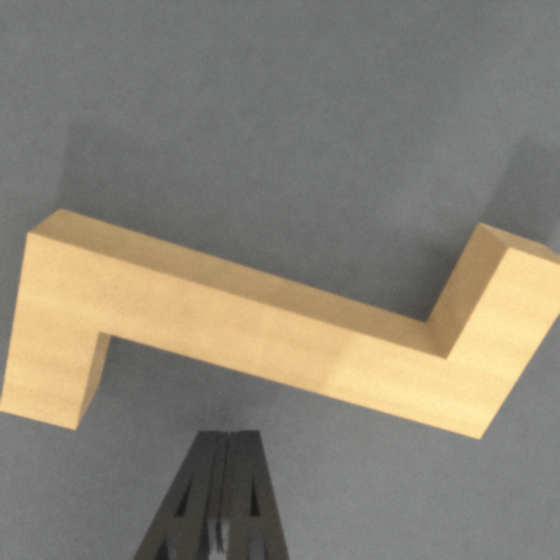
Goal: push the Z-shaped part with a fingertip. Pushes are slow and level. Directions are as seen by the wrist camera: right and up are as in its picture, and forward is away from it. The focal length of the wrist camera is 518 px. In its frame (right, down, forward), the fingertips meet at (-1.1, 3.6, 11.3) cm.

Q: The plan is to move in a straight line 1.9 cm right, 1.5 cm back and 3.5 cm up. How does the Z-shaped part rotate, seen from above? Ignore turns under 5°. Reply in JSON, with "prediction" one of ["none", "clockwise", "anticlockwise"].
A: {"prediction": "anticlockwise"}

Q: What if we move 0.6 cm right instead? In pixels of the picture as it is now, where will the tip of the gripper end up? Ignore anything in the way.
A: (255, 445)

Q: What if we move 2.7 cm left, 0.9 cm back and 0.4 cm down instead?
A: (92, 480)

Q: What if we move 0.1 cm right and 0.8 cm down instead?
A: (232, 484)

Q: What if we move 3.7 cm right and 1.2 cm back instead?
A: (413, 464)
